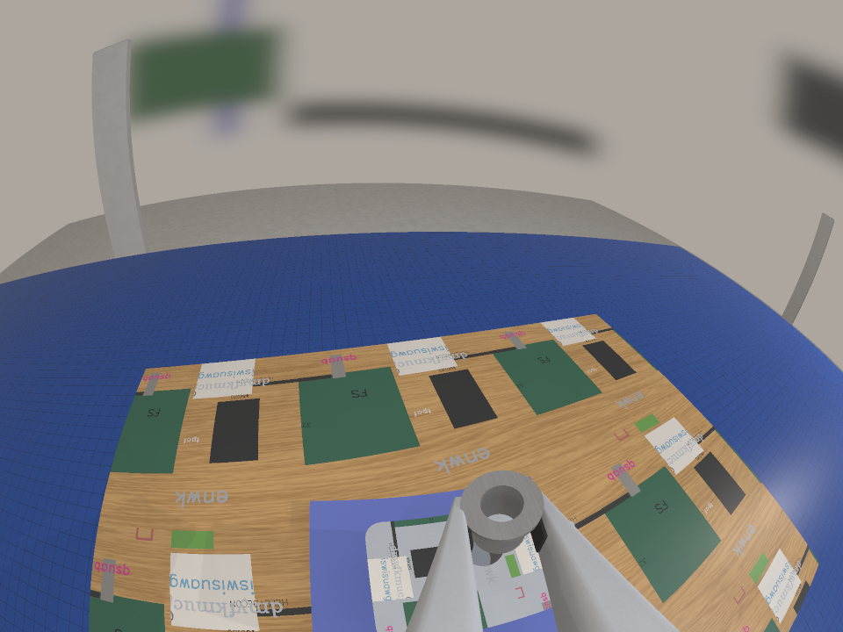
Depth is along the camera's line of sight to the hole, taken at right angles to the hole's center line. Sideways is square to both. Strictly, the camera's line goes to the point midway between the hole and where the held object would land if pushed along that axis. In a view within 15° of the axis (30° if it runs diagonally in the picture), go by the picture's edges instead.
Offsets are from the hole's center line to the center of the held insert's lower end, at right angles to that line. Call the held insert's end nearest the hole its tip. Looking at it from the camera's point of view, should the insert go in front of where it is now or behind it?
behind
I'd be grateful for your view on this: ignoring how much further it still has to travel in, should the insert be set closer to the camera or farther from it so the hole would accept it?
farther
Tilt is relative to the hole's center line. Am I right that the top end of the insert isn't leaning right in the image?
Yes
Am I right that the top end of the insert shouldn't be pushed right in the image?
No
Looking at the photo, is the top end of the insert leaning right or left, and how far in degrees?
Left, 13°
